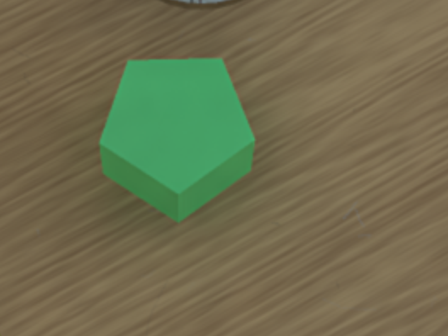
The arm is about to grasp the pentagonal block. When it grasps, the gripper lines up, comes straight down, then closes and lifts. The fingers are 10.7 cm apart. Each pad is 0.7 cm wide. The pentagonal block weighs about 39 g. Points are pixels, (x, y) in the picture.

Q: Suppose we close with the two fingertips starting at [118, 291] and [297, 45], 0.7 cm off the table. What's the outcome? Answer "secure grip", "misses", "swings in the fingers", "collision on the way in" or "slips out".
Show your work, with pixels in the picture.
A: Way in: clear.
The fingers overlap it by 2.0 cm from their tips.
Width at the pads: 3.9 cm
Once gripped, the pads press on it about 20° from head-on.
Weight: about 39 g
Center of mass: [176, 134], 1.5 cm horizontally from the middle of where it's gripped
The pads can hold that.
Answer: secure grip
